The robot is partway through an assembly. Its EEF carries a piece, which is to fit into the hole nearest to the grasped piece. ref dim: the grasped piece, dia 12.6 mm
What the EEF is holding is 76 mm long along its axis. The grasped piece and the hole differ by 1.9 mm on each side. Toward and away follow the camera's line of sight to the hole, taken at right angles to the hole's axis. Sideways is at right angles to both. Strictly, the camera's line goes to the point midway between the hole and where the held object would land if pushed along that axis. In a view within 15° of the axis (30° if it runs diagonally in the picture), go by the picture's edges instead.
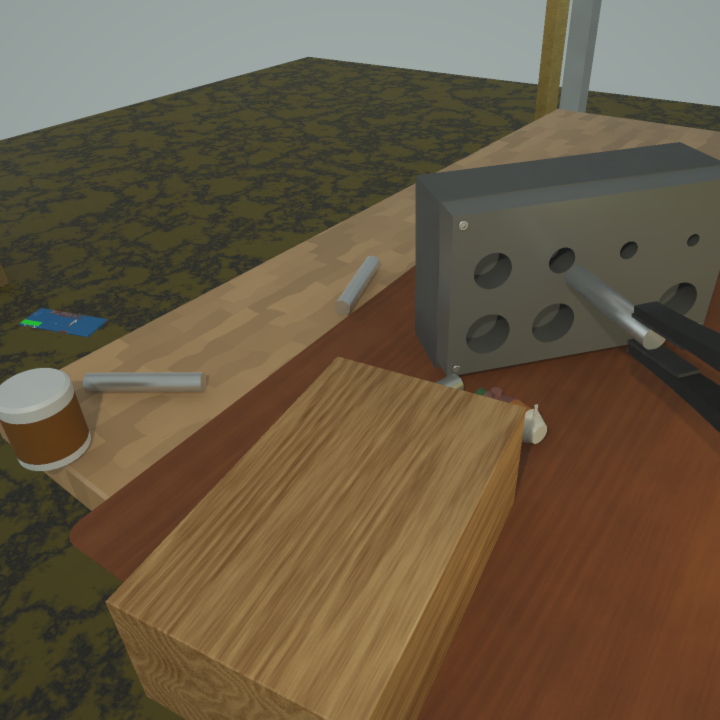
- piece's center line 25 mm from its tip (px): (598, 293)
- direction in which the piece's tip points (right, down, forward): [-0.23, -0.50, 0.84]
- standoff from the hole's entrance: 11.3 mm
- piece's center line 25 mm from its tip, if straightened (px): (597, 296)

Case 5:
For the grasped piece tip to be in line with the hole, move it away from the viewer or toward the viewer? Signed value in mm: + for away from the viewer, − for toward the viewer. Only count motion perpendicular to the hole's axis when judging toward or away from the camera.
-5.1

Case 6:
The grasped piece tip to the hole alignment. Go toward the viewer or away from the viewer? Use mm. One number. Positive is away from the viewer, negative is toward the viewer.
-5.1
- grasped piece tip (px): (575, 275)
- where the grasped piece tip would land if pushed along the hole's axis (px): (565, 266)

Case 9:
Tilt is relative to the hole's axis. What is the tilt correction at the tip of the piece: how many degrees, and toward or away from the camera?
2° toward the camera

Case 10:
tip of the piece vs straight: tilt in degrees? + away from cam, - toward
+2°

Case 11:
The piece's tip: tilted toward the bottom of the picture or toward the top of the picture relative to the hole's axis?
down

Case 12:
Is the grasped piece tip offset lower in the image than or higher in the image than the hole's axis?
lower

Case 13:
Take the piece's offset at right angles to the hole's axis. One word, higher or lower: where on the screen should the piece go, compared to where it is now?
higher
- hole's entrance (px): (562, 260)
